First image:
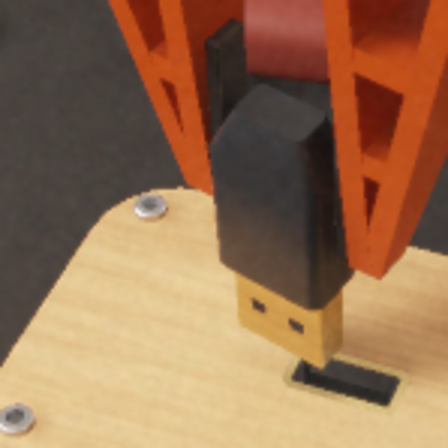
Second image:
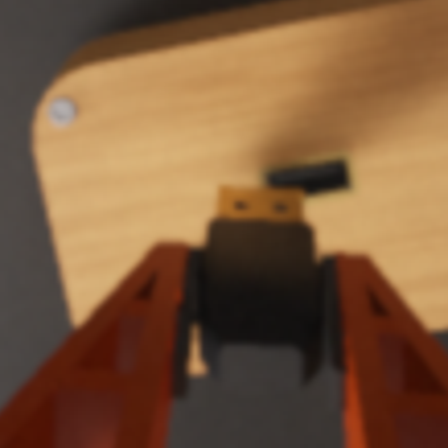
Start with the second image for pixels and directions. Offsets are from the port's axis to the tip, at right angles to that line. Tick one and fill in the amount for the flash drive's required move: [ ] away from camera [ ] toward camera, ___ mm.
Toward camera, 0.9 mm
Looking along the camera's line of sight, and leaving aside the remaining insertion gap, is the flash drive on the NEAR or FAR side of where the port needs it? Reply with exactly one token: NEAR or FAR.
FAR
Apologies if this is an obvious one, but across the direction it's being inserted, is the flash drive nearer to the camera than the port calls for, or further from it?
further
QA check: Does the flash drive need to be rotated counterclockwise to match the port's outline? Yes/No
Yes
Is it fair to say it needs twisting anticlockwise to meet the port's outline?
Yes
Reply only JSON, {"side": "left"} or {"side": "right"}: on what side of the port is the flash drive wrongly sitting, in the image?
{"side": "left"}
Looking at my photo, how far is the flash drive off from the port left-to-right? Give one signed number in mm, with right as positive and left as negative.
-7.0 mm
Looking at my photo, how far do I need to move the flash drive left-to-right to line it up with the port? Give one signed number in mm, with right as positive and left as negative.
+7.0 mm
